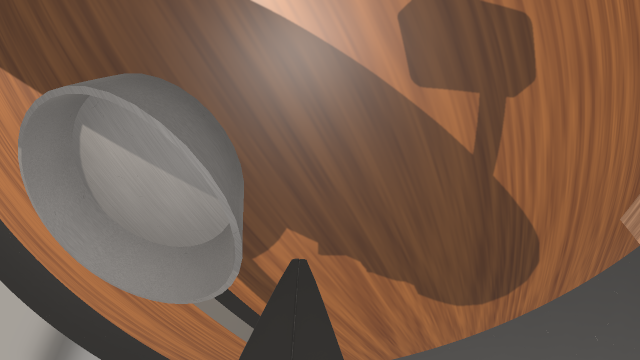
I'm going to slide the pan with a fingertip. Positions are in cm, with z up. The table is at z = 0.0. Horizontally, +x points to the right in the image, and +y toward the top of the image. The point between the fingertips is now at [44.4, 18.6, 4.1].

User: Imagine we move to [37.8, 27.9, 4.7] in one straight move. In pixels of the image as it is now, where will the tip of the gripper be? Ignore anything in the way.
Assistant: [117, 101]

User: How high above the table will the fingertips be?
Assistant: 4.7 cm

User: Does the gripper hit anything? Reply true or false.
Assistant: true
